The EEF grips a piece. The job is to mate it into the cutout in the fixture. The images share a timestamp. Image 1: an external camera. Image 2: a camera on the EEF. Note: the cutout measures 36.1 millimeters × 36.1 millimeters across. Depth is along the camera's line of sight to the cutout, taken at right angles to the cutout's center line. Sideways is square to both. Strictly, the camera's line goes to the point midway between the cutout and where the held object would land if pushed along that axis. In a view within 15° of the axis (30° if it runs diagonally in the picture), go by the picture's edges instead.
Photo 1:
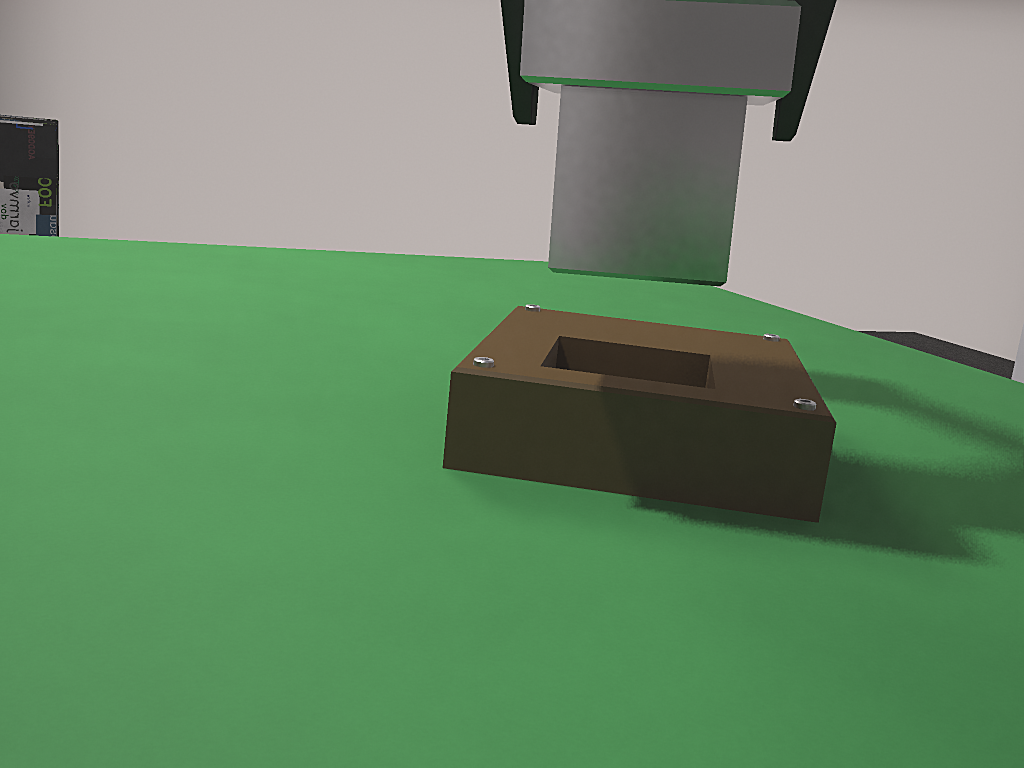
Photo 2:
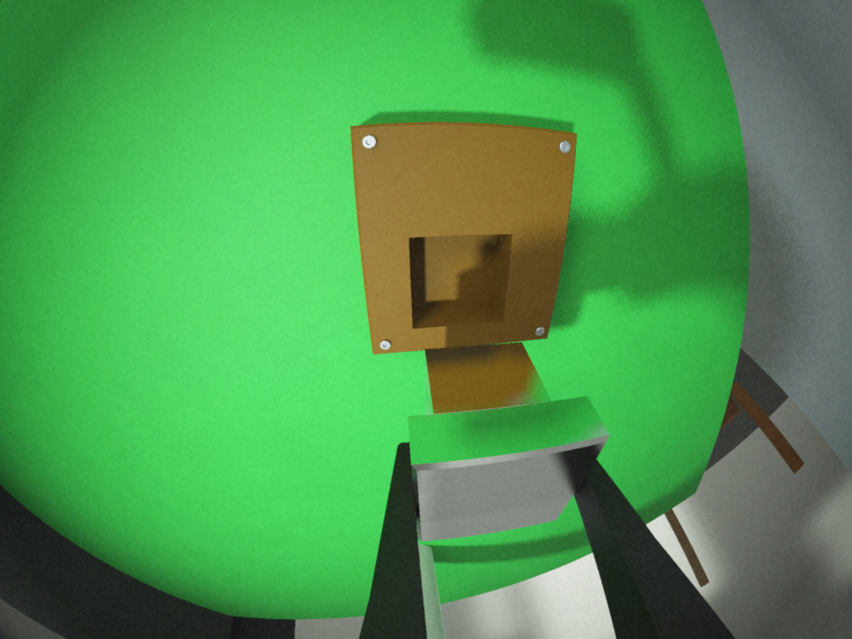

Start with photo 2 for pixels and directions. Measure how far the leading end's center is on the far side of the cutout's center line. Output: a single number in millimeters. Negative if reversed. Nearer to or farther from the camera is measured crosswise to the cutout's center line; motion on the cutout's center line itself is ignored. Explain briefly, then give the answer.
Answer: Photo 2: leading end at [470, 380], cutout at [460, 283]
Photo 1: leading end at [639, 269], cutout at [630, 360]
Let g be the gap along the axis, d the offset away from photo 2's camera, and s the offset to the right in photo 2
s ≈ -9.3 mm
In photo 2 it looks 31.6 mm out along the axis: 0.48 g + 0.87 d + 0.07 s = 31.6
In photo 1 it looks 17.5 mm out along the axis: 0.98 g - 0.19 d + 0.07 s = 17.5
Solving: g = 23.2 mm, d = 24.3 mm
=> 24.3
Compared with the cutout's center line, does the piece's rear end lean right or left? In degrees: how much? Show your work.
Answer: Leading end at [470, 380]
30 mm back along its center line: [489, 450]
If it were straight, that would be at [493, 449]
The difference has a component of 3.7 px left
At about 3.53 px/mm, that's 3.7 / 3.53 = 1.0 mm
Its rear end leans asin(1.0 / 30) = 2° that way, so its leading end points right
=> Left, 2°
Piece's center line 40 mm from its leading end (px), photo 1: [659, 52]
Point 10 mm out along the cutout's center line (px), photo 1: [636, 316]
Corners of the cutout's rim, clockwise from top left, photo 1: [559, 335], [710, 355], [715, 389], [540, 366]
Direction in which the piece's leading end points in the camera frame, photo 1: [-0.06, 0.97, 0.24]
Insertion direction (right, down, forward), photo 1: [-0.10, 0.97, 0.24]
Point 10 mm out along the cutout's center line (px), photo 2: [467, 295]
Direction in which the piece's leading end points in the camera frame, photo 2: [-0.09, -0.55, 0.83]
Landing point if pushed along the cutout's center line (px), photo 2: [457, 341]
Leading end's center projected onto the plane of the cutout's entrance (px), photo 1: [624, 385]
